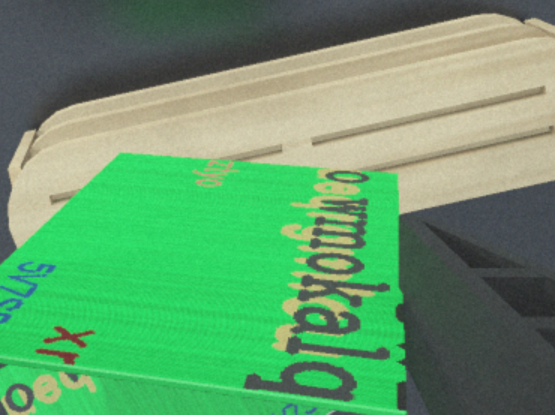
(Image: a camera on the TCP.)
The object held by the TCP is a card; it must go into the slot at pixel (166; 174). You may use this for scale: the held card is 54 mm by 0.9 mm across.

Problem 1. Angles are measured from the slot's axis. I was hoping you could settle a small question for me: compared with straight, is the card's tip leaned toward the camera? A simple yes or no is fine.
No
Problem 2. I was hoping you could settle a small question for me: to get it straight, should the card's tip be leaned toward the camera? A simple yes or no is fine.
Yes
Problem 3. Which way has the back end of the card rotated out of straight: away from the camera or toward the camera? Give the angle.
Toward the camera, 5°
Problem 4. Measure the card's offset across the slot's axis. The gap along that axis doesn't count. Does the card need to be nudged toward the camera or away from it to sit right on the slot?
Away from it
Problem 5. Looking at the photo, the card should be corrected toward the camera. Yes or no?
No
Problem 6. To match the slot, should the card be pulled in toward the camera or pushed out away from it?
Pushed out
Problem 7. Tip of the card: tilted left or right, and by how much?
Right by 13°
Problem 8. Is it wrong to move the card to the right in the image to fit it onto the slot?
Yes
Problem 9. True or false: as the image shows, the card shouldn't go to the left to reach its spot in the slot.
False
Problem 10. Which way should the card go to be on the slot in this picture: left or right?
left
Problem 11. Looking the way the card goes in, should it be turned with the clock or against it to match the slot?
Against it
